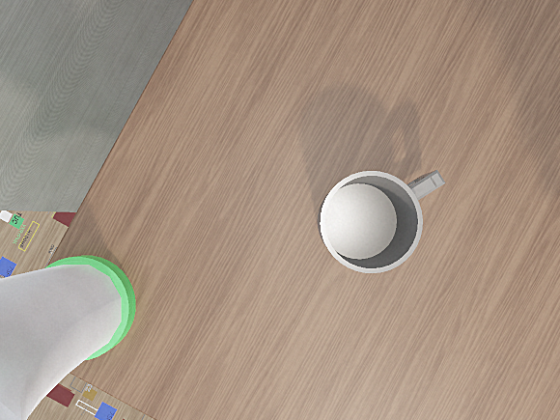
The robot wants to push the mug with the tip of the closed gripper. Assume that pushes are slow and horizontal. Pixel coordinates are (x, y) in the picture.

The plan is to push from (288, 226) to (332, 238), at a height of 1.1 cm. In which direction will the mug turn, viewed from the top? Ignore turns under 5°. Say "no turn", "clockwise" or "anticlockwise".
anticlockwise
